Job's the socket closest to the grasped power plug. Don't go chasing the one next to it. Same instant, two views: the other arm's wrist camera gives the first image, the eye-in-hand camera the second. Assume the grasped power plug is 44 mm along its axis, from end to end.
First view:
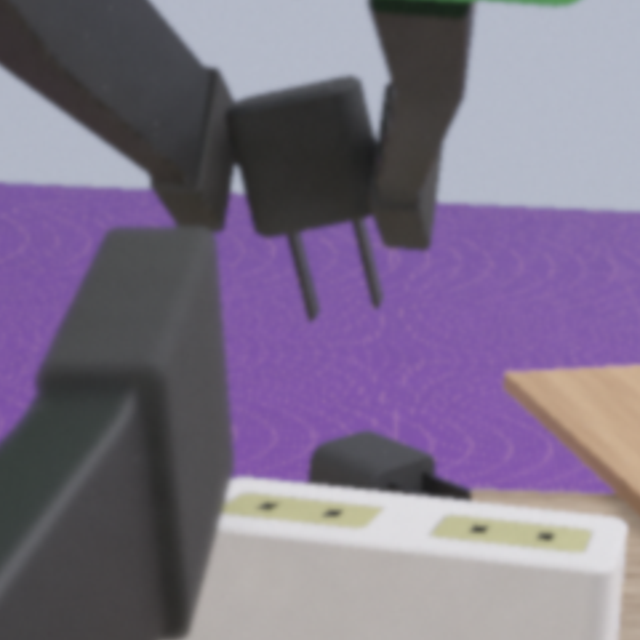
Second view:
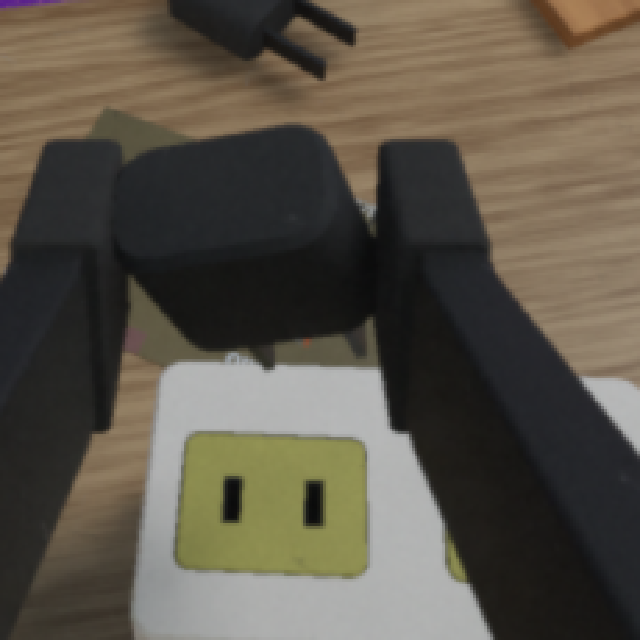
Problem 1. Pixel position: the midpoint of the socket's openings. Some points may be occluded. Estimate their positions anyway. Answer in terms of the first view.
(300, 509)

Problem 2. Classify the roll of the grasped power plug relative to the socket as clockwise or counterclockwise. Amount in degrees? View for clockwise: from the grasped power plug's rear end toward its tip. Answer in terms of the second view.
3° counterclockwise

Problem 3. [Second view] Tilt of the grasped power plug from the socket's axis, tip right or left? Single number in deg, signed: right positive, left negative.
16

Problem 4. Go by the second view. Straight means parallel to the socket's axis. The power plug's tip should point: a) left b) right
a

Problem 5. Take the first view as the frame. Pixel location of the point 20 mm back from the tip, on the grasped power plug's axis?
(321, 211)

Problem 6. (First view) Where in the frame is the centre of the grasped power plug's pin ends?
(346, 311)

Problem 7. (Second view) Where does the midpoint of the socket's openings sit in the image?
(273, 501)

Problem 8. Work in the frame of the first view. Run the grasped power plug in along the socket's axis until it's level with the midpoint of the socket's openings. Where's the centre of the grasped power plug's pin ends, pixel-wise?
(330, 509)

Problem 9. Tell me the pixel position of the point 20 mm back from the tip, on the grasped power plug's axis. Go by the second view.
(275, 282)

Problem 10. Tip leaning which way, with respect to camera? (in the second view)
Away from the camera.

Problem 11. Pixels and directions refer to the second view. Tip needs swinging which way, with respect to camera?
Toward the camera.

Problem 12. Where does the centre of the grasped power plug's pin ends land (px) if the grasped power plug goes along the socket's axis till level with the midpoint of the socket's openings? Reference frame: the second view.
(306, 485)

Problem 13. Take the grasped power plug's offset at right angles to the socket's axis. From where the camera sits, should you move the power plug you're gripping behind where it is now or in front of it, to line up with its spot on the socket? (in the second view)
In front

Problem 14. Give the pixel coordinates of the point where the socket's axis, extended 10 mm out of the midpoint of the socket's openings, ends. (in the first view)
(304, 457)

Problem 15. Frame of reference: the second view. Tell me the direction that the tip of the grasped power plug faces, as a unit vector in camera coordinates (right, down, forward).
[0.28, 0.52, 0.81]

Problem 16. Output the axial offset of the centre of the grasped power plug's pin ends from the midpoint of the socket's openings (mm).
38.2

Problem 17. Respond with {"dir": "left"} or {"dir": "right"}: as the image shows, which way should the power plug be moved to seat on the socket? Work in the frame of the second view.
{"dir": "left"}

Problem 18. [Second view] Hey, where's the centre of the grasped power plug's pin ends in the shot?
(315, 343)

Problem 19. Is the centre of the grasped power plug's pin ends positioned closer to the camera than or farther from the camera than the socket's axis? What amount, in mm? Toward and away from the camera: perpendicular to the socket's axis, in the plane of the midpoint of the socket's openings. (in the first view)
1.8 mm farther

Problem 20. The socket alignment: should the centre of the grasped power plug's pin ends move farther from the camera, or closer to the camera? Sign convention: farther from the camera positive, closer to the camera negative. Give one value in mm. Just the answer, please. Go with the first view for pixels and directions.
-1.8
